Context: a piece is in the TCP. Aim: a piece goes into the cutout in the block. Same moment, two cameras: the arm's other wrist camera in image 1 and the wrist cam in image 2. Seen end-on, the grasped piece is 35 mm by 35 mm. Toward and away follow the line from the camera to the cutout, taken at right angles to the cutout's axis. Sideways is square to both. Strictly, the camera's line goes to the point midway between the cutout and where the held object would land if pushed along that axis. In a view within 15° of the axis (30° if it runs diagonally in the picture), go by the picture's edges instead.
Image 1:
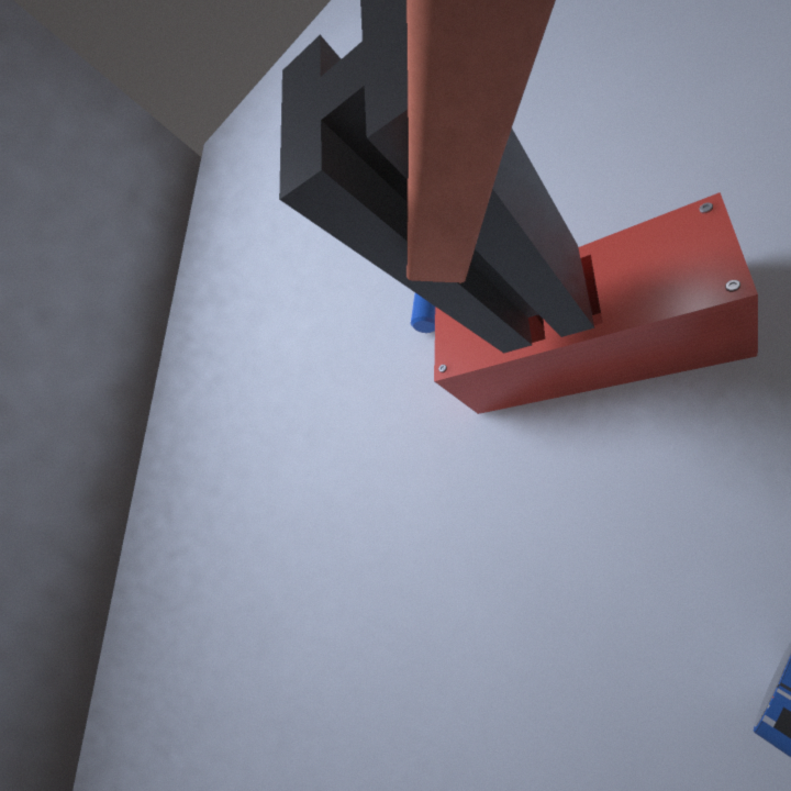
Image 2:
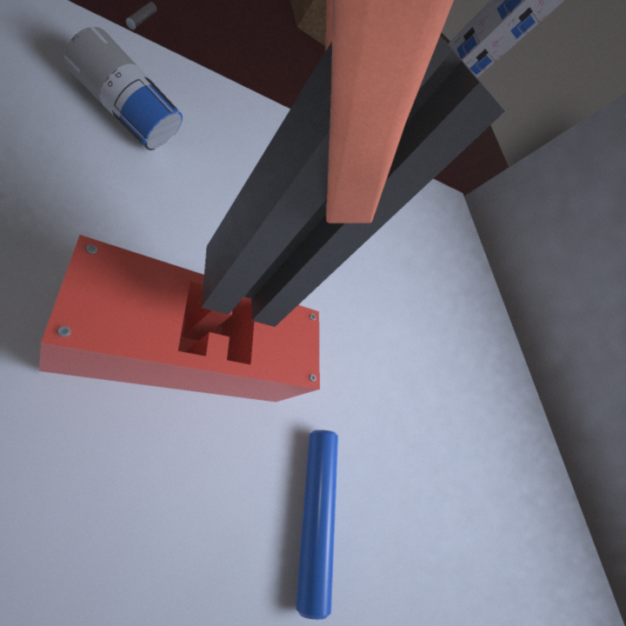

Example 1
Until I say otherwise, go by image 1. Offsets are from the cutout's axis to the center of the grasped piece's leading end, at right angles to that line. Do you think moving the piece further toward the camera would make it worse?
Yes

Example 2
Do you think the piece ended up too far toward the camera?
Yes

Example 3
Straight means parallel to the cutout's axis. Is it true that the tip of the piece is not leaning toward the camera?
Yes

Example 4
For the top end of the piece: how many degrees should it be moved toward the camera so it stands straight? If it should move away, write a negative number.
-10°
